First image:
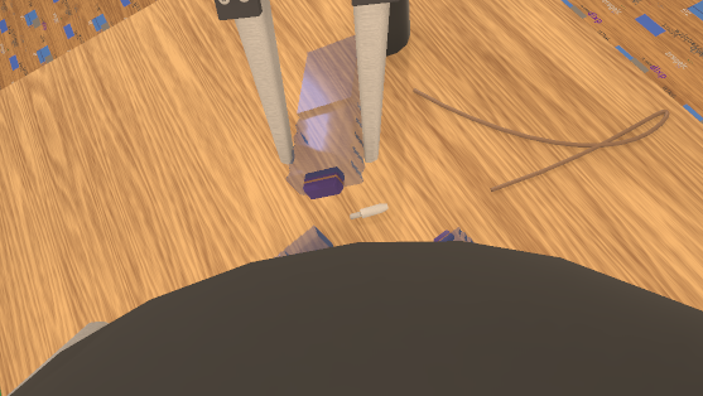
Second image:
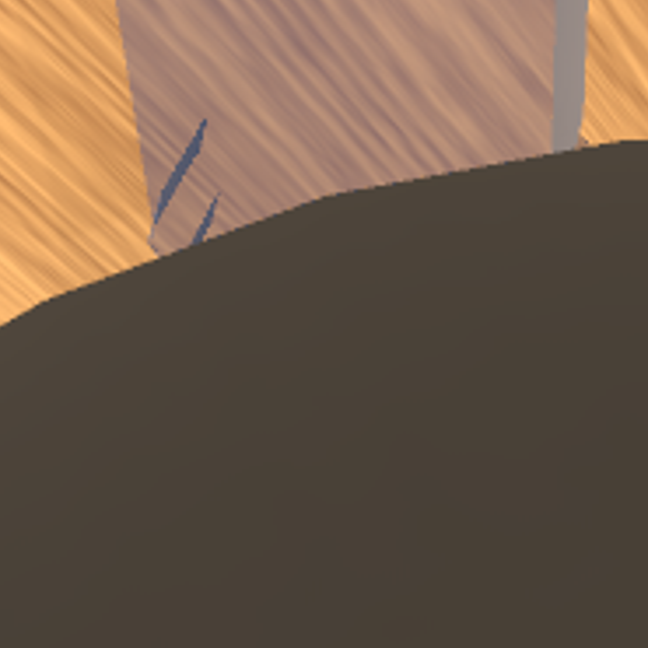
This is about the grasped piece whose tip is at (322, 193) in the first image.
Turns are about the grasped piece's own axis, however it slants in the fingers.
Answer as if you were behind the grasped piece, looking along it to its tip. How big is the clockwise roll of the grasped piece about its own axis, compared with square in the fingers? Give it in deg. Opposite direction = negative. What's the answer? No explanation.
19
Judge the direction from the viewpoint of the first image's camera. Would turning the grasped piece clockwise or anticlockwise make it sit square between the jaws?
Clockwise
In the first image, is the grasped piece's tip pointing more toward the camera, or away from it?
Toward
